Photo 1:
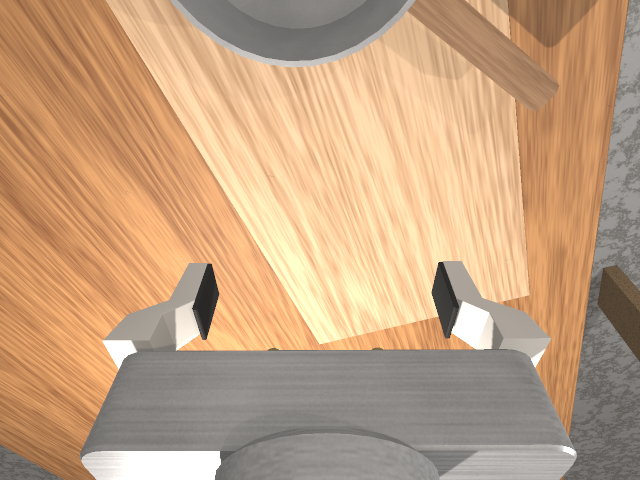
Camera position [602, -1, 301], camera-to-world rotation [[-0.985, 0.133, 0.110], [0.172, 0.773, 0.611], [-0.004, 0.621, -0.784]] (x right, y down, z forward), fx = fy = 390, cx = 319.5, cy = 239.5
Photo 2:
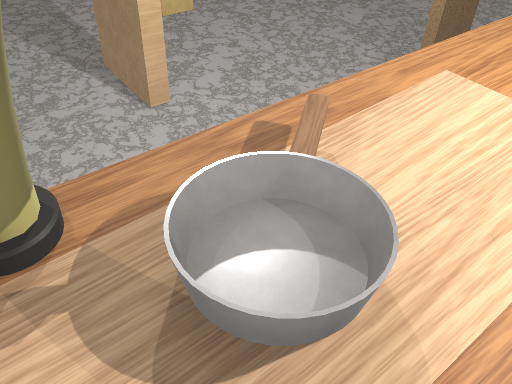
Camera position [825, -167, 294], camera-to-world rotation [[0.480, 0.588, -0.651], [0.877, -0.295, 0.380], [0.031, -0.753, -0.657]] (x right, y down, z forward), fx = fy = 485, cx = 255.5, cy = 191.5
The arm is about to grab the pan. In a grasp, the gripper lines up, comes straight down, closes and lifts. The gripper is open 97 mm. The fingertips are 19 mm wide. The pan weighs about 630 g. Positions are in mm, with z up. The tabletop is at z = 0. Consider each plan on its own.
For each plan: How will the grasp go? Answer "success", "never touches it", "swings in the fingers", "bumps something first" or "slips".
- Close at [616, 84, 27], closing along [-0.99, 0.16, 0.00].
never touches it
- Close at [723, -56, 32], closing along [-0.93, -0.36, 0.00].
bumps something first
